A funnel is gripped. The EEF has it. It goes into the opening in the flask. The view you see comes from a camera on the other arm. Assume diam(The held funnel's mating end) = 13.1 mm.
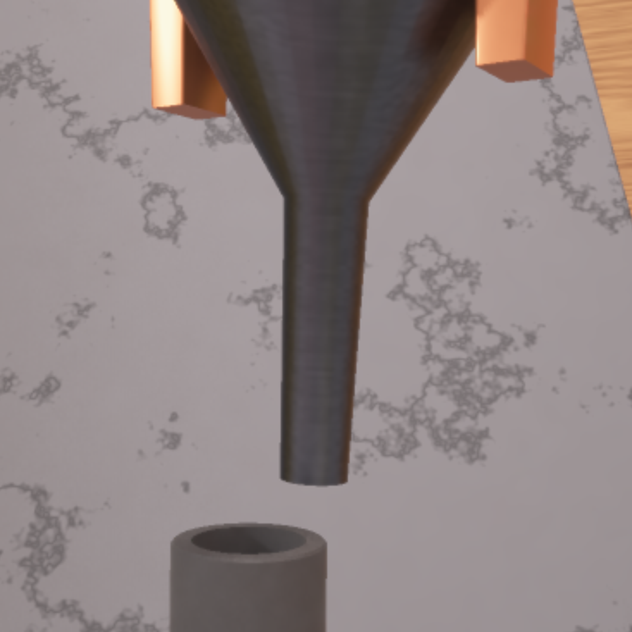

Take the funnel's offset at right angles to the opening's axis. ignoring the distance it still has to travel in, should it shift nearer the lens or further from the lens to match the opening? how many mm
nearer the lens, 13.8 mm

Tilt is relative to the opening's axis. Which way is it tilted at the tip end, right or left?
left

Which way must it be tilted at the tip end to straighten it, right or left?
right

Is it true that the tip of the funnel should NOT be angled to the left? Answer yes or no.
yes

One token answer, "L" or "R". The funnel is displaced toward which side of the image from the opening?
R
